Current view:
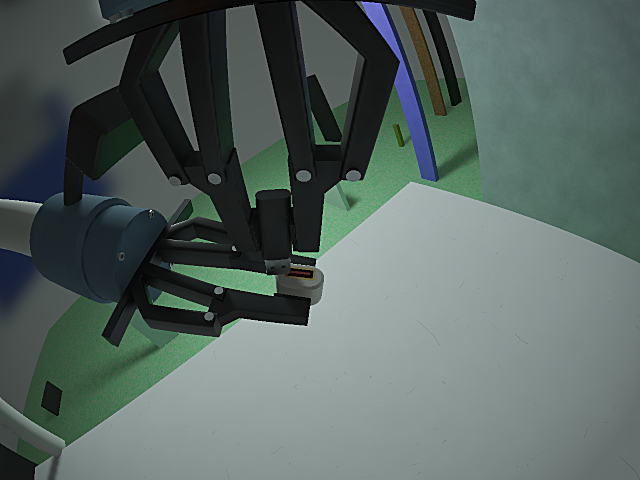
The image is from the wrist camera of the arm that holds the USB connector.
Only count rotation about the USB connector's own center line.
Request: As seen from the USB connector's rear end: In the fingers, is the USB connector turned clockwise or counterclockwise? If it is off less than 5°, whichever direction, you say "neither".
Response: counterclockwise
